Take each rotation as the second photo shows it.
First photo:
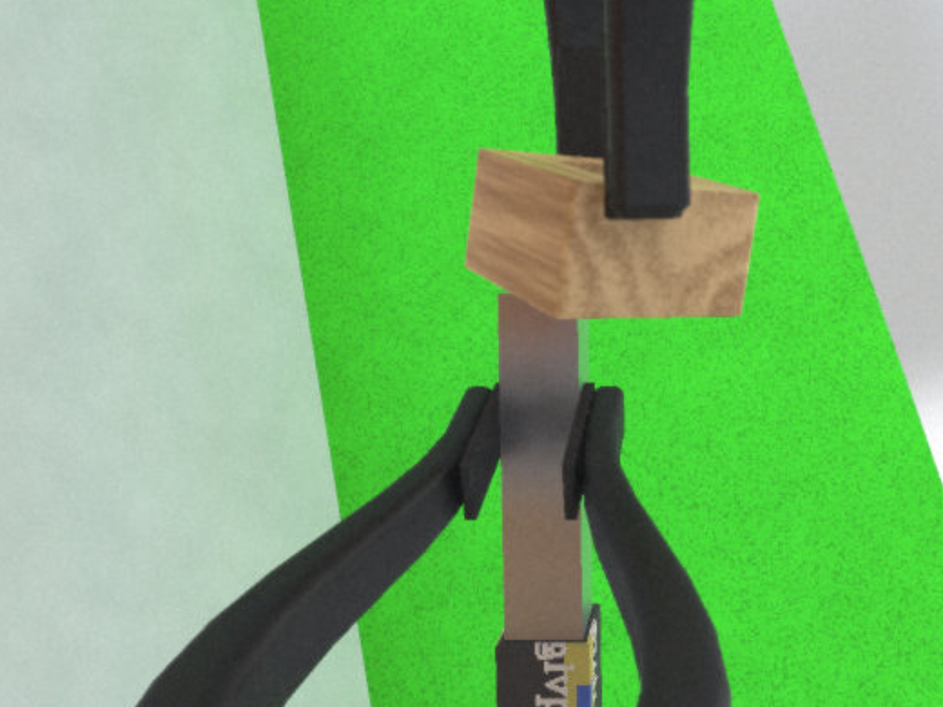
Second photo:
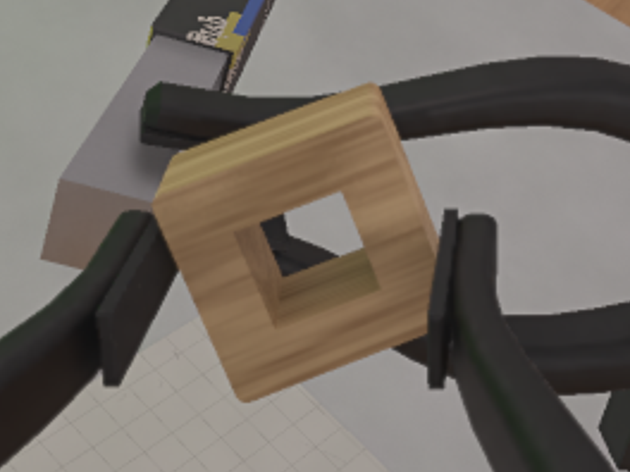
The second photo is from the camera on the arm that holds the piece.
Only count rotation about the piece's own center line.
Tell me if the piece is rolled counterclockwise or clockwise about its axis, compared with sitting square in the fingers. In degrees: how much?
20 deg counterclockwise
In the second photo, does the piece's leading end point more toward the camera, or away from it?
away
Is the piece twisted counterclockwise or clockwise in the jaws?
counterclockwise
